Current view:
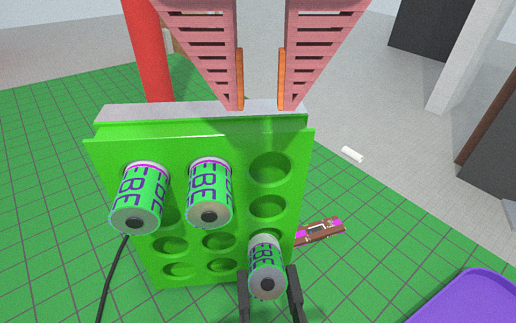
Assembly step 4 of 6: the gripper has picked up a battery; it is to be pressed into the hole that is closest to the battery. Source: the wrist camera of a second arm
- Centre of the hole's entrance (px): [265, 238]
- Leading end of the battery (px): [263, 248]
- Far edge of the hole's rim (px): [267, 247]
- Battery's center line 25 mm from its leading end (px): [265, 263]
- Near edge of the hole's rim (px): [264, 229]
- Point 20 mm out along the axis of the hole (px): [269, 260]
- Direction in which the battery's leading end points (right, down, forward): [-0.04, -0.14, 0.99]
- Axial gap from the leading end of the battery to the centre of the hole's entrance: 8.2 mm
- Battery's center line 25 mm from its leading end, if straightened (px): [267, 277]
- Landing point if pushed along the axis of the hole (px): [262, 239]

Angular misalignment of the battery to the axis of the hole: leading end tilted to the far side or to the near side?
Far side

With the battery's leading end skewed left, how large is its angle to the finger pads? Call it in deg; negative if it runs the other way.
-4
